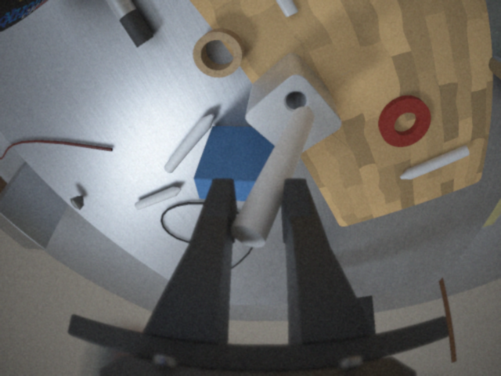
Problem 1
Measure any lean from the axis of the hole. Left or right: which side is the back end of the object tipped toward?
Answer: Left
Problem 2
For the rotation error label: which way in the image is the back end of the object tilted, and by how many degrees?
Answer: Left, 16.7°
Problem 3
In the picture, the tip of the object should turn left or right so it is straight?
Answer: left
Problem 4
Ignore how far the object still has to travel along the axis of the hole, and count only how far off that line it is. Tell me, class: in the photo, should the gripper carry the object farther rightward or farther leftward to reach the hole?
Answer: It should carry it farther leftward.
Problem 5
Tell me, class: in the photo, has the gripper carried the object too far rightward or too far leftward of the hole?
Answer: It has carried it too far rightward.
